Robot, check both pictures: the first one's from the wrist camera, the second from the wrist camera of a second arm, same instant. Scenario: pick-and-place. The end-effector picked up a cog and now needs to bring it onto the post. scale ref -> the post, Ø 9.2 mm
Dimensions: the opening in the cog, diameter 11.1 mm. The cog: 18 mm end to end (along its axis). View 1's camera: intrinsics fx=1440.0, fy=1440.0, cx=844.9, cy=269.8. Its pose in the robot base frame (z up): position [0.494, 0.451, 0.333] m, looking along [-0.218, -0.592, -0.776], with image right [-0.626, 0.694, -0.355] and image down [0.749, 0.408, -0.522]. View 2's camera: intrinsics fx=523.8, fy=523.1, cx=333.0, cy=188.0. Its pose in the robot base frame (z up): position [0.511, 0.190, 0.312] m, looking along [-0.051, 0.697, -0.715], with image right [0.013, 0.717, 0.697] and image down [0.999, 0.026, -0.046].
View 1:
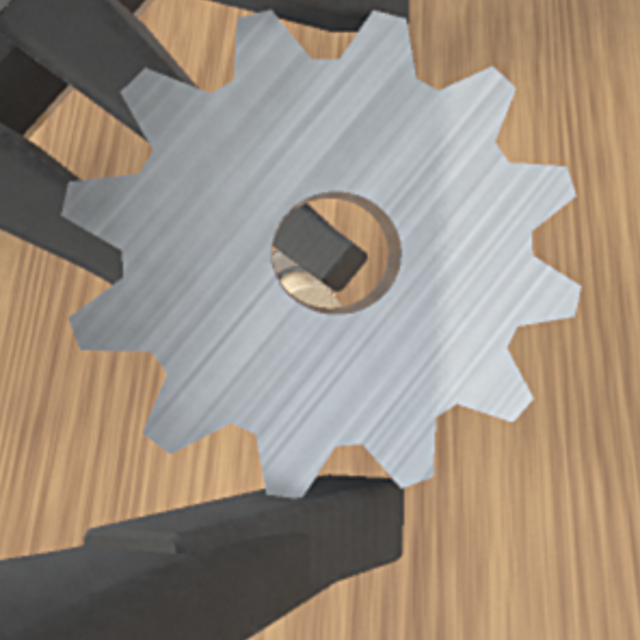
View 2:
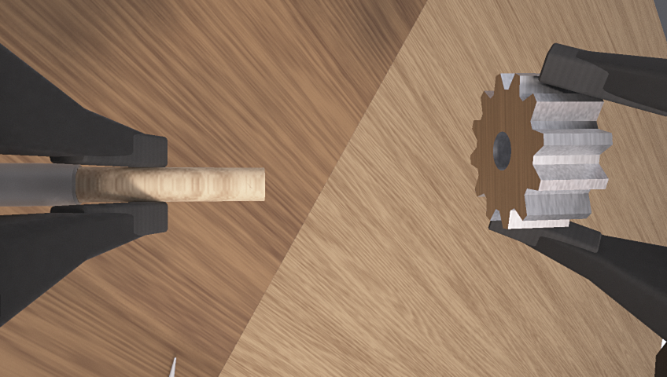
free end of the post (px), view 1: (310, 319)
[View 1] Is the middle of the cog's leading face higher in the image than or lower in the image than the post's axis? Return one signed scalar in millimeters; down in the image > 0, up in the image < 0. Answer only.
-12.2
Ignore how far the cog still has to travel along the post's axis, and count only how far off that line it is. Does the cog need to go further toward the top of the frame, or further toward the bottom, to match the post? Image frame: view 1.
Further toward the bottom
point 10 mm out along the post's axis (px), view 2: (300, 184)
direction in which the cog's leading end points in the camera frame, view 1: [-0.37, -0.01, 0.93]
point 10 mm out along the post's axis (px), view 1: (313, 325)
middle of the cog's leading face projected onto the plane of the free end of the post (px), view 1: (307, 234)
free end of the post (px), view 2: (264, 184)
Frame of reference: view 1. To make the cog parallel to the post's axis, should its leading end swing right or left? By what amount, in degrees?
1 degree left
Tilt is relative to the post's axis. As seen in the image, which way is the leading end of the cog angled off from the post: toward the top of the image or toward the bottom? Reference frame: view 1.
bottom
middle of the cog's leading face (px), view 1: (330, 253)
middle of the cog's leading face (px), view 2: (501, 151)
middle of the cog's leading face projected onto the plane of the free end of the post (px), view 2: (265, 148)
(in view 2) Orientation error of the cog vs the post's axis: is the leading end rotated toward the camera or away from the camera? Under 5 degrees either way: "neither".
neither
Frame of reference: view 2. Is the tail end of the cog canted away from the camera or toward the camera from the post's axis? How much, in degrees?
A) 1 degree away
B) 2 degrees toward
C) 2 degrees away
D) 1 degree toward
B
